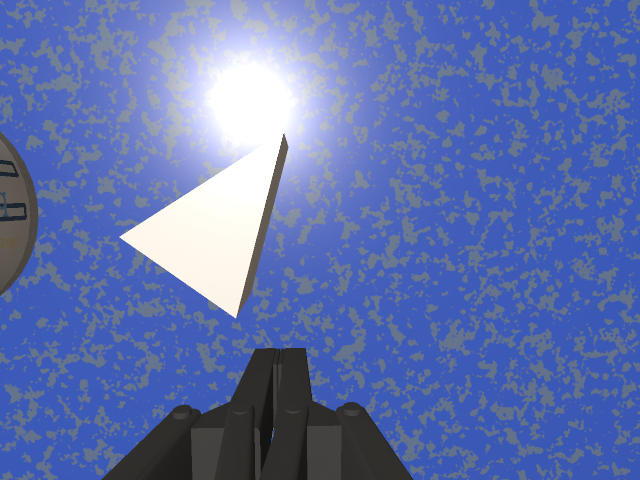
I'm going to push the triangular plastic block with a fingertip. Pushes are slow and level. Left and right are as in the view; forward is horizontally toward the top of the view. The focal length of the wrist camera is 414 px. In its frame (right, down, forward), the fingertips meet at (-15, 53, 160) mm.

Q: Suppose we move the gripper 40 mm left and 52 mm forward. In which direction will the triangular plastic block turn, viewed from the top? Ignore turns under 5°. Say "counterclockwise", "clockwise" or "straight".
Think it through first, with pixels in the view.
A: The push goes from (280, 377) to (172, 243).
In the view, it goes mostly up.
The center of mass is at (224, 226). Projected to the push's height, it's at (228, 225).
The push's line passes left of the center of mass.
Pushing up, left of the center of mass, turns it clockwise.
Answer: clockwise

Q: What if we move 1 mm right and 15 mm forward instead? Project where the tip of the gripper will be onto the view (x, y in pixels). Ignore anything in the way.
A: (284, 339)
